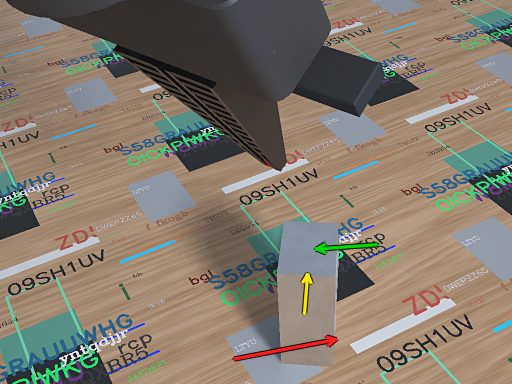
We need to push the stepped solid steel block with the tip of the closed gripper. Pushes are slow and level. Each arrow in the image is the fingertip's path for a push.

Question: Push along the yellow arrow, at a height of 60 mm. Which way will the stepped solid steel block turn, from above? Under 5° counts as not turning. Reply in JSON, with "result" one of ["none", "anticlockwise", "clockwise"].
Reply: {"result": "none"}
